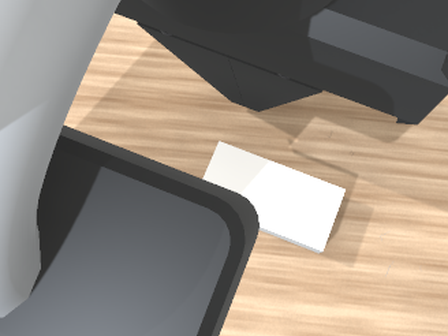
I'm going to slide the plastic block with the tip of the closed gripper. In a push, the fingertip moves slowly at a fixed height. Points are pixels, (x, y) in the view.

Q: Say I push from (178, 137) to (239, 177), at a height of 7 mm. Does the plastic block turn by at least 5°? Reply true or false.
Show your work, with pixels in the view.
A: In the view, it goes mostly right.
The center of mass is at (269, 197).
The push's line passes through the center of mass.
Pushing right, through the center of mass, slides it with almost no turn.
Answer: false
